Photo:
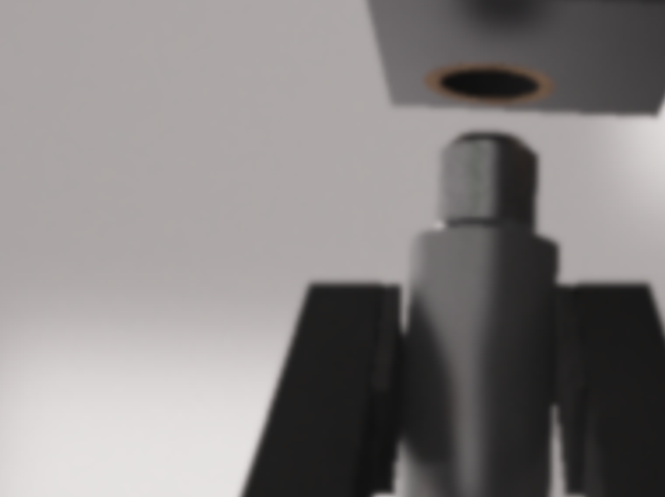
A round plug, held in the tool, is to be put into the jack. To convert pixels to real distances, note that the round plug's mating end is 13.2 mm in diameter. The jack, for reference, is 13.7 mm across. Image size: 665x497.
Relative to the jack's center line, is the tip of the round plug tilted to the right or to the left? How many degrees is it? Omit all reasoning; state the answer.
0 degrees

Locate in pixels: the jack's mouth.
(489, 84)

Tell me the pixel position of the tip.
(490, 141)

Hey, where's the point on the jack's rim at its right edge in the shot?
(540, 86)

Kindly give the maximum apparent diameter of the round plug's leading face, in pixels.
69 px

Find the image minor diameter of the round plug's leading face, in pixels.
21 px

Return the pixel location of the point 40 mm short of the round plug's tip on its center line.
(475, 447)

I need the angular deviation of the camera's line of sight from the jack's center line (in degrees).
72 degrees

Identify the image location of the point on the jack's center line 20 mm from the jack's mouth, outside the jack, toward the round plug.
(482, 229)

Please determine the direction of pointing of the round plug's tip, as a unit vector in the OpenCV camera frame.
[0.05, -0.97, 0.25]

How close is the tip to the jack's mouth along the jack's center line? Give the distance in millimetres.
8 mm

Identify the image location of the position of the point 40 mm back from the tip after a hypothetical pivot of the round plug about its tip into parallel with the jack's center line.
(475, 448)

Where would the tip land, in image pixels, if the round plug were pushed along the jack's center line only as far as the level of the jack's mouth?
(493, 81)

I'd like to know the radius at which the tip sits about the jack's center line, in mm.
2 mm
